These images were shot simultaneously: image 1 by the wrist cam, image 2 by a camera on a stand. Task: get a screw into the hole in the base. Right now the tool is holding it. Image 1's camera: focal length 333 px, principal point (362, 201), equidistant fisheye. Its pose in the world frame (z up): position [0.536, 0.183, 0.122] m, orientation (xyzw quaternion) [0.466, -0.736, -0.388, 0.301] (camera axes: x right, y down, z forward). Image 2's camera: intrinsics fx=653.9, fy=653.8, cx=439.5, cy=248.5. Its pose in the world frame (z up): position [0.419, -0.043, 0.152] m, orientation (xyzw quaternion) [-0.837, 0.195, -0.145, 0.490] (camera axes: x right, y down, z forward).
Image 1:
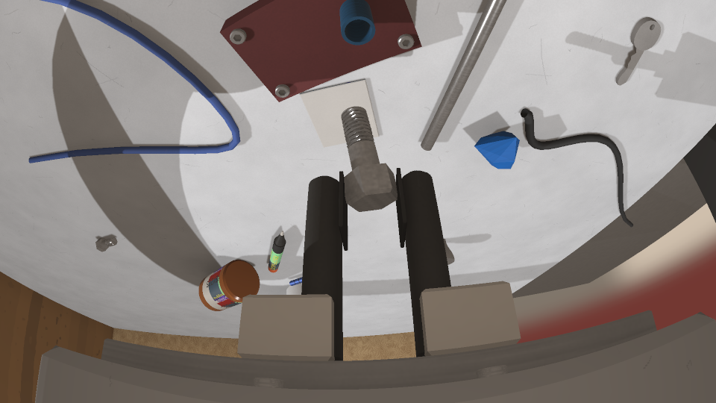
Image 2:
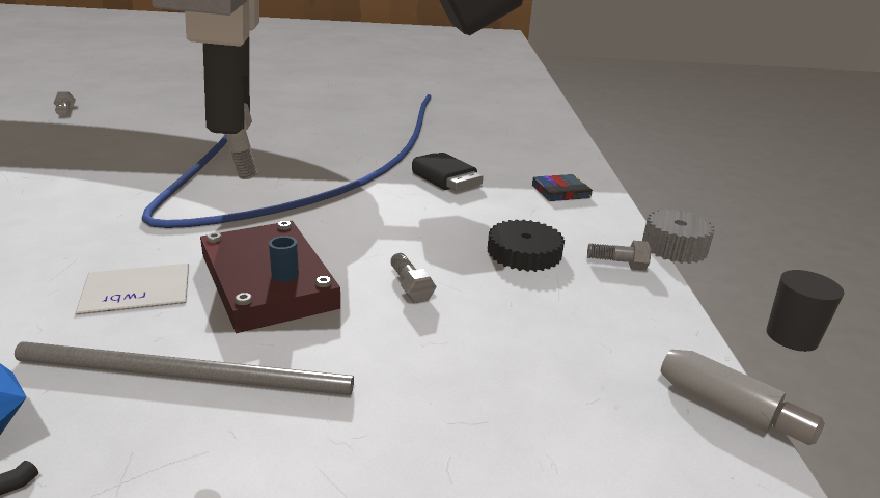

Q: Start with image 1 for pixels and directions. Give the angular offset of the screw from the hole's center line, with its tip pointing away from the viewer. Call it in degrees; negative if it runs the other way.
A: -9
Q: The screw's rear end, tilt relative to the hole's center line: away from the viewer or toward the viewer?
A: away
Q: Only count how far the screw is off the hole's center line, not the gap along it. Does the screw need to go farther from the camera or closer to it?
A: Closer to the camera, by 12 mm.
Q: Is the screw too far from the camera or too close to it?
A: Too far from the camera, by 12 mm.
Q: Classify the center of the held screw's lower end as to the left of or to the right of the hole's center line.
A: left
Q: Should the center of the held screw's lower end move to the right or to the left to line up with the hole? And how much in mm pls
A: right, 5 mm
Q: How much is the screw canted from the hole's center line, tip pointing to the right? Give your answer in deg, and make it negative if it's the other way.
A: -6
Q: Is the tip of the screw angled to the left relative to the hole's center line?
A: yes
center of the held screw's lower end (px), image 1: (353, 114)
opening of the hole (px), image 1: (358, 31)
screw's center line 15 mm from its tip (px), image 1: (363, 156)
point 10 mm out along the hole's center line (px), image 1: (360, 46)
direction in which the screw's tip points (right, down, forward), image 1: [-0.19, -0.91, 0.37]
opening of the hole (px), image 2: (282, 242)
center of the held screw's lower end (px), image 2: (248, 175)
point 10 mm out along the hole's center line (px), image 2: (281, 220)
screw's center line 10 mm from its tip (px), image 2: (241, 152)
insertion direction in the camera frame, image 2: [-0.05, 0.88, 0.48]
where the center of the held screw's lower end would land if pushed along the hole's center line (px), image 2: (254, 238)
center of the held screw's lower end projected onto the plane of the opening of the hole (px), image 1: (348, 60)
